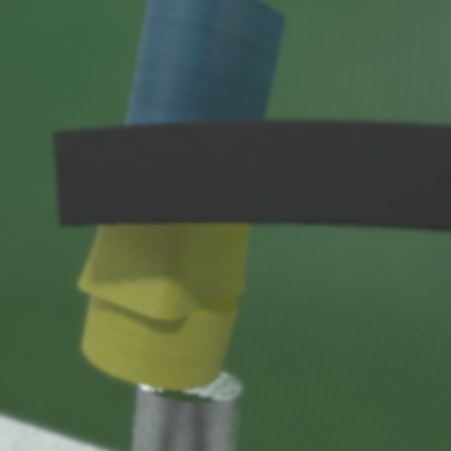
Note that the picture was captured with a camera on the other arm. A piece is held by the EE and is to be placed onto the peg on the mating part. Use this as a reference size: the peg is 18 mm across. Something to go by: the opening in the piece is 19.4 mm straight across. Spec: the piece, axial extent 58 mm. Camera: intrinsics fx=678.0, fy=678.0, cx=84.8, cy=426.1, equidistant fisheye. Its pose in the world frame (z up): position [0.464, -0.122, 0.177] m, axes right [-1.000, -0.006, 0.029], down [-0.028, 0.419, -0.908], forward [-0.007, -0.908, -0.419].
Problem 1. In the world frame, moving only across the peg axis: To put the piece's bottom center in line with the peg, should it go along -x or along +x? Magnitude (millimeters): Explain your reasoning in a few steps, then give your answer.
Move right ≈ 6.8 mm, along [-0.99, 0.14, 0.00]
Move farther from the camera ≈ 4.6 mm, along [-0.14, -0.99, 0.00]
x: 6.8 × -0.99 + 4.6 × -0.14 = -7.4 mm
Answer: 7.4 mm -x

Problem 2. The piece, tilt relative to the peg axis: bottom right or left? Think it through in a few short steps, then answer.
Bottom at (151, 358)
50 mm back along its center line: (216, 46)
If it were straight, that would be at (167, 42)
The difference has a component of 48.5 px right
At about 6.92 px/mm, that's 48.5 / 6.92 = 7.0 mm
Its top leans asin(7.0 / 50) = 8° that way, so its bottom points left
Answer: left

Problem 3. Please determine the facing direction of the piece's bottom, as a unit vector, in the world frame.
[0.13, -0.09, -0.99]

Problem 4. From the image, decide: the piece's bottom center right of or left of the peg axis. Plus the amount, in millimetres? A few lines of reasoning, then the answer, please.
Bottom at (151, 358), peg at (190, 382)
Gap along the axis ≈ 5.3 mm
Pushed straight on, it lands at (149, 389)
Its miss has a component of 40.2 px left
Scale that way ≈ 5.95 px/mm
Offset = 40.2 / 5.95 = 6.8 mm
Answer: 6.8 mm left

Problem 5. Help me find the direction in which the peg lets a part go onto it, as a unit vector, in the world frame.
[0.00, 0.00, -1.00]

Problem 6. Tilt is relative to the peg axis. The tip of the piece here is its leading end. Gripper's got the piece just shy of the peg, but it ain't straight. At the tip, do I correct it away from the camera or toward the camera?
Toward

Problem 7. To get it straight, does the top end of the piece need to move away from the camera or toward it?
Away

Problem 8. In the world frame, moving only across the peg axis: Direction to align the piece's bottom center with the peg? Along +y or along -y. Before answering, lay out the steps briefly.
Move right ≈ 6.8 mm, along [-0.99, 0.14, 0.00]
Move farther from the camera ≈ 4.6 mm, along [-0.14, -0.99, 0.00]
y: 6.8 × 0.14 + 4.6 × -0.99 = -3.6 mm
Answer: -y

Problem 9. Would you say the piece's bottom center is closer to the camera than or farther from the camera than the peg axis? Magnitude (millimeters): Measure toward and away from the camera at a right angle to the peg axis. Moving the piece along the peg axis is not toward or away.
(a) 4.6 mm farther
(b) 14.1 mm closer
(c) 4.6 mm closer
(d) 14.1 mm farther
c

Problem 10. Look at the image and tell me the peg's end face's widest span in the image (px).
105

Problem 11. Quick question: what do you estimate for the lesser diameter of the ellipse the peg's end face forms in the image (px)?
37

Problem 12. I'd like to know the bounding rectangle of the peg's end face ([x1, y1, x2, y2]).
[138, 364, 242, 403]

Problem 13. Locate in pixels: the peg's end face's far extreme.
(190, 365)

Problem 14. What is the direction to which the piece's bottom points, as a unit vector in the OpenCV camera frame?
[-0.16, 0.86, 0.49]
